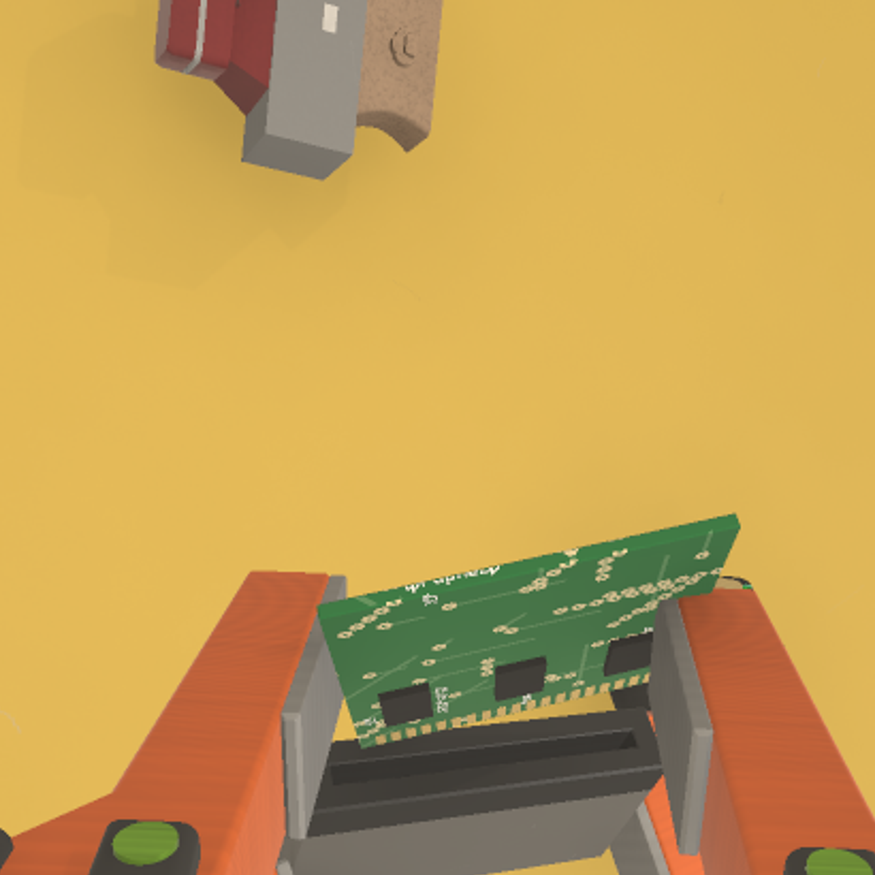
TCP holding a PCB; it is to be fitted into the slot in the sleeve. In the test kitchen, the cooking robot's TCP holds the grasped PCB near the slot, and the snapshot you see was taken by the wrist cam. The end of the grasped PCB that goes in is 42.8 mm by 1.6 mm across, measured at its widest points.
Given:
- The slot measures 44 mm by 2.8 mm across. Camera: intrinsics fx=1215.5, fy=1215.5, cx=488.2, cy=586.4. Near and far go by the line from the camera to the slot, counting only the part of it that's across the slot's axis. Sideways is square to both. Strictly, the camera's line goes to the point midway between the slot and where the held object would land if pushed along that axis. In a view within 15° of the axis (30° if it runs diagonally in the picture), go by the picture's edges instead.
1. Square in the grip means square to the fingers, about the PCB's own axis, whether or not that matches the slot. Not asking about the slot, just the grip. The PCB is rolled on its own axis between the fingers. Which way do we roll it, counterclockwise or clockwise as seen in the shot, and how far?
Clockwise, 15.9°

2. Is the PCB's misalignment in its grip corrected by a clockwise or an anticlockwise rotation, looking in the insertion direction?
Clockwise

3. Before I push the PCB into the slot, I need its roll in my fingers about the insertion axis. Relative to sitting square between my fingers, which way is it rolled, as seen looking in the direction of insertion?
Counterclockwise

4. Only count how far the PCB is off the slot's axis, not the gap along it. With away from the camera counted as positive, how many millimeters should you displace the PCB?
-4.3 mm

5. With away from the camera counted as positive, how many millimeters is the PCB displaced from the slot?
4.3 mm

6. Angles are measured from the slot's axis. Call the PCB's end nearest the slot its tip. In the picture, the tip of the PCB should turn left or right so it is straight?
left

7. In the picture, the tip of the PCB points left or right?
right

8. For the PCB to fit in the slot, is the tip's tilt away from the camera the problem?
Yes

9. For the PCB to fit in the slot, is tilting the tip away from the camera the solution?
No

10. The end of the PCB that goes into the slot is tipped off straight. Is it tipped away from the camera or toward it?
away
